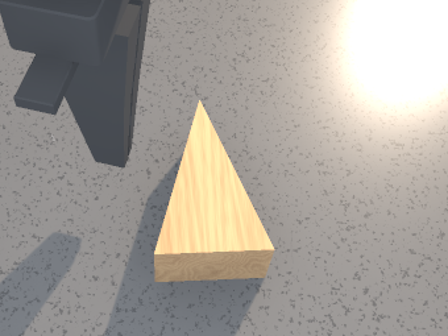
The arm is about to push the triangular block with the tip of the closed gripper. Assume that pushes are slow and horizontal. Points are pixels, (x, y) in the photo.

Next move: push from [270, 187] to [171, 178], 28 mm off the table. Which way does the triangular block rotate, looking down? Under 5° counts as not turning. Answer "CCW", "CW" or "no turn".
CCW
